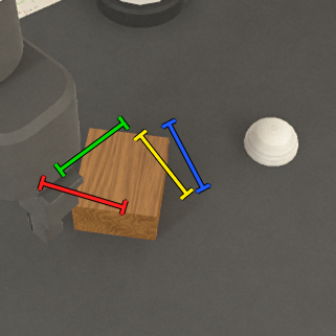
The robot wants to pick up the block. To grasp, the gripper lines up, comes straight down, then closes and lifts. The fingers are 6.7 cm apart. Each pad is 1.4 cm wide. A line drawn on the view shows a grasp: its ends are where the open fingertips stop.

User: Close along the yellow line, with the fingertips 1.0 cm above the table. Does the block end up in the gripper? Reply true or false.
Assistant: false
